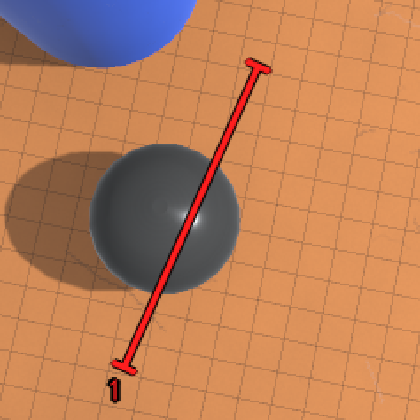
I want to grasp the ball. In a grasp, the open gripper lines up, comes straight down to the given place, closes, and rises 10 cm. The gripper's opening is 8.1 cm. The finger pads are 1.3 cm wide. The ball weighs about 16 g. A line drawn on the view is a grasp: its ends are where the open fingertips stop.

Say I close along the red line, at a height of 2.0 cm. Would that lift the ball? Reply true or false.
true
